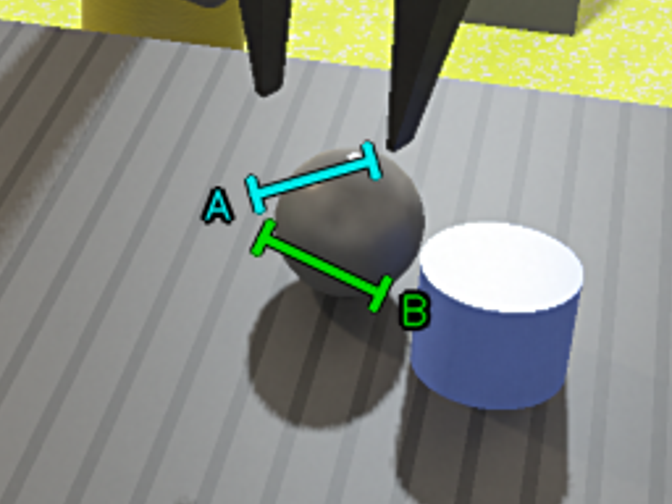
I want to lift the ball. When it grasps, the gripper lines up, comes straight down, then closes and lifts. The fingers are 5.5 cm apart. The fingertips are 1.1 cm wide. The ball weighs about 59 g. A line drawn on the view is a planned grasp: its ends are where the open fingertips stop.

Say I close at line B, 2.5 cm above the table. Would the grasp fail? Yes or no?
Yes
